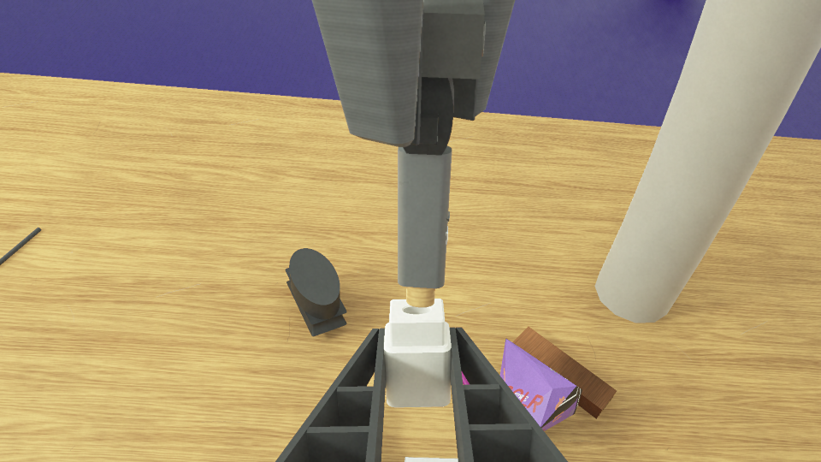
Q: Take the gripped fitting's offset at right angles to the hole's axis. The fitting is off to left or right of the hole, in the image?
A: Right
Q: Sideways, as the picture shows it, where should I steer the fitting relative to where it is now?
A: Further left
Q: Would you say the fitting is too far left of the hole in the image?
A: No
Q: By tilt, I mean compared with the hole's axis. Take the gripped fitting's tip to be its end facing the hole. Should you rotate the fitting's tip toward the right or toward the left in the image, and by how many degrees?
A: Toward the right, 2°
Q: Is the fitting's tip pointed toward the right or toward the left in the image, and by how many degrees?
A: Toward the left, 2°
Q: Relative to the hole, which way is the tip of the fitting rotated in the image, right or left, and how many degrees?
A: Left, 2 degrees
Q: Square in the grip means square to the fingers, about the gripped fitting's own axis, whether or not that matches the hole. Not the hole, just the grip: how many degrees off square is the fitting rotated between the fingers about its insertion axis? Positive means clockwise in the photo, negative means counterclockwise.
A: -29°
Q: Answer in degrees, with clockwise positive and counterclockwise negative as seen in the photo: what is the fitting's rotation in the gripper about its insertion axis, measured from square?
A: -29°
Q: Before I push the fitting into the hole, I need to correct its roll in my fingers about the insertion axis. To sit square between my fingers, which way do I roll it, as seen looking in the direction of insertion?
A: Clockwise
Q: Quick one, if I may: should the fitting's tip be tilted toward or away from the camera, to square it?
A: Toward
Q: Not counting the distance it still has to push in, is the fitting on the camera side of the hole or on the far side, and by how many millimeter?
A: On the camera side, 4.9 mm.
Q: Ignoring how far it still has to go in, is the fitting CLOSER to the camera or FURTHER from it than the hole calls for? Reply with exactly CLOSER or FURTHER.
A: CLOSER
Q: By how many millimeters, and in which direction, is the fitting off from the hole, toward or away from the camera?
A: 4.9 mm toward the camera
